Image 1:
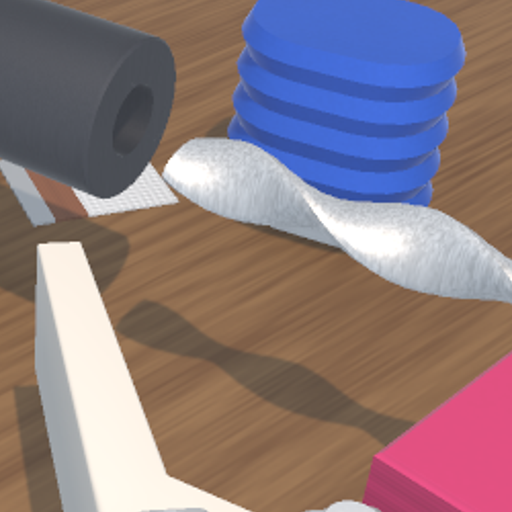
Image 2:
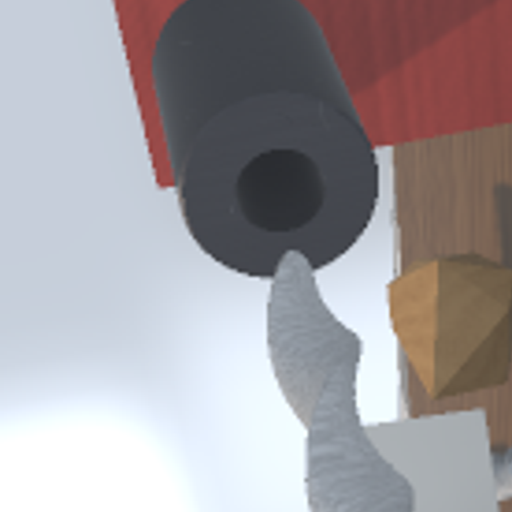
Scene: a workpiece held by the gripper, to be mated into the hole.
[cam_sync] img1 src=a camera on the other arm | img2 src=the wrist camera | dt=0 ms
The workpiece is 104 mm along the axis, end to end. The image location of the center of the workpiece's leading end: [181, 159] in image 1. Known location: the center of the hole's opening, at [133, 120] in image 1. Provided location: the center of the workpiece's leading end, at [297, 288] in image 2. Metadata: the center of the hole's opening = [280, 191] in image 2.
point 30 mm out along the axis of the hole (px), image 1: [349, 199]
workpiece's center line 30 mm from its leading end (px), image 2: [350, 464]
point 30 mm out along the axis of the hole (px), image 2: [330, 346]
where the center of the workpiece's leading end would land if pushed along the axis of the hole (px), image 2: [282, 238]
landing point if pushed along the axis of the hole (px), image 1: [109, 132]
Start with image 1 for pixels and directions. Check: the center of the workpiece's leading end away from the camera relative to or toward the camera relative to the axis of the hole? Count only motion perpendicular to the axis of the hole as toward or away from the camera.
toward
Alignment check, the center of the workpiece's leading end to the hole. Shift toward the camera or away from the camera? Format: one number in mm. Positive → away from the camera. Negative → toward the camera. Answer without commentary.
5
